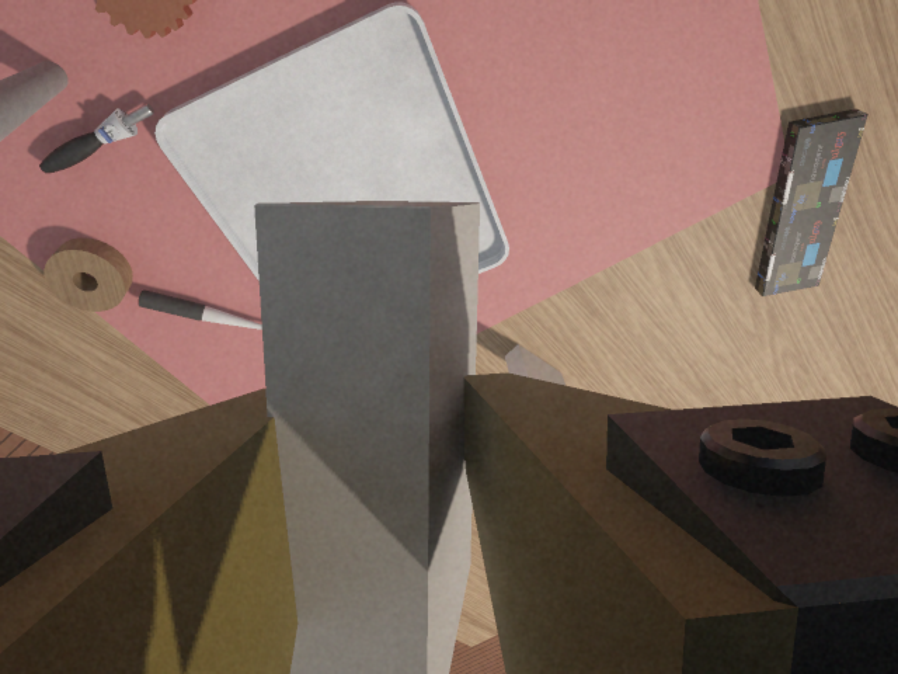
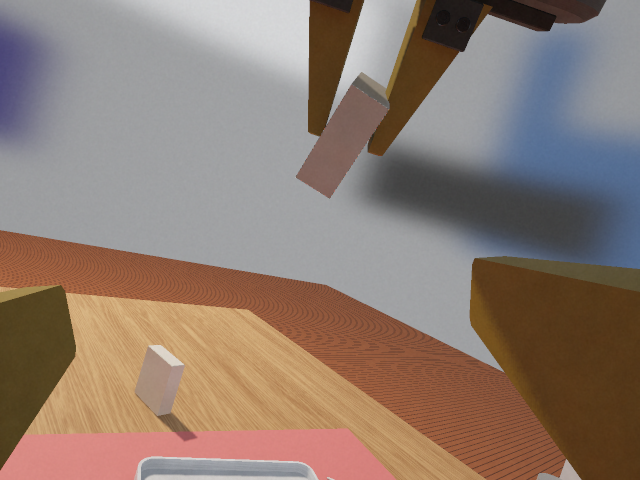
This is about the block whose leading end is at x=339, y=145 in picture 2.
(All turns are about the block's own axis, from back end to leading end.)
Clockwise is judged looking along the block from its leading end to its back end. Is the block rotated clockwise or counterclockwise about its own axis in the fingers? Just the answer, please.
Clockwise
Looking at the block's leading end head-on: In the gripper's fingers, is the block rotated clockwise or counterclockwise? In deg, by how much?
14° clockwise
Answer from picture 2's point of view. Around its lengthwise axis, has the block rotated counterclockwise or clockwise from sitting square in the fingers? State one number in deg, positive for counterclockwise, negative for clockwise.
-14
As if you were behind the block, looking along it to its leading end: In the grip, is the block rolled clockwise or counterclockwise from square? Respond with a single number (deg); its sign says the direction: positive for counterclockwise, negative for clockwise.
14
